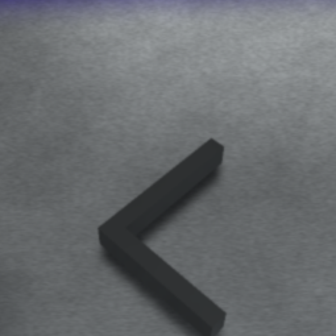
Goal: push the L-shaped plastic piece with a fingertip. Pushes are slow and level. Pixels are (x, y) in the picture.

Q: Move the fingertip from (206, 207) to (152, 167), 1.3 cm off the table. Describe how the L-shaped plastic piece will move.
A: It slides, and turns counterclockwise by about 20° (seen from above).
